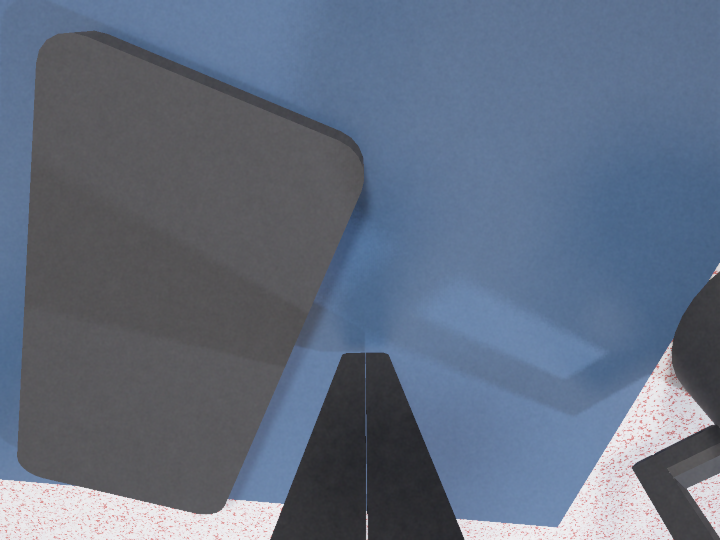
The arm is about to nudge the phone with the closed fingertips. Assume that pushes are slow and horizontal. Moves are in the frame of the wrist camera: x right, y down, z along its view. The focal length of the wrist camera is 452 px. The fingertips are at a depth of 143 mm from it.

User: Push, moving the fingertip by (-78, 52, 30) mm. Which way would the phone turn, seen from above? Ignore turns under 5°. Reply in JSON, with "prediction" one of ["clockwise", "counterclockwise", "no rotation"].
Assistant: {"prediction": "clockwise"}

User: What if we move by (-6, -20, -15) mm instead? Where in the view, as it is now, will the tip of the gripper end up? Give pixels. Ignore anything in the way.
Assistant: (344, 300)
